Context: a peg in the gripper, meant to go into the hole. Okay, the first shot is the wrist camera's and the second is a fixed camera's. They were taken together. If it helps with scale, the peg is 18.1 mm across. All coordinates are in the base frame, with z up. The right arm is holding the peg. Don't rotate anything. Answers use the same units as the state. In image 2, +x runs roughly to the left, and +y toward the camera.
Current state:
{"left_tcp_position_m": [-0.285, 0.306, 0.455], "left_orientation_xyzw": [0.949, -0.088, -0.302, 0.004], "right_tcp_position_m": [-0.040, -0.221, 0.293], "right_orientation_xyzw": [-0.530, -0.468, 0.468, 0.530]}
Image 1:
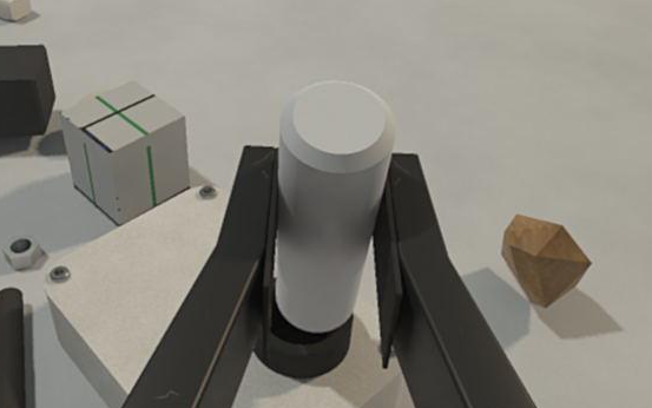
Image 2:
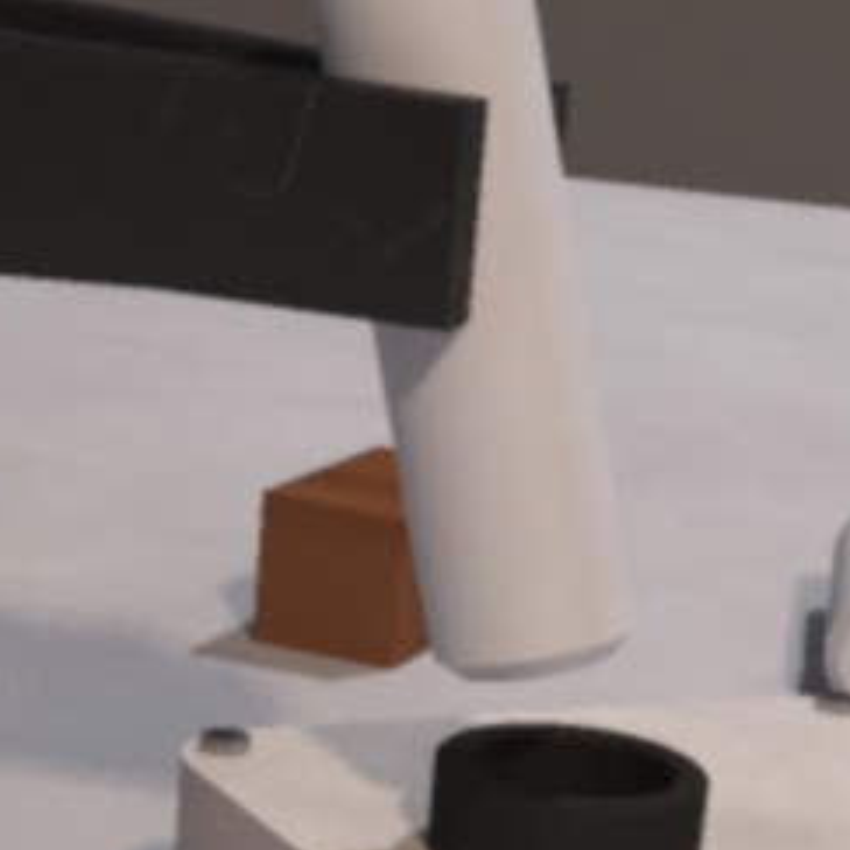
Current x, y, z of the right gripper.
[-0.040, -0.221, 0.293]
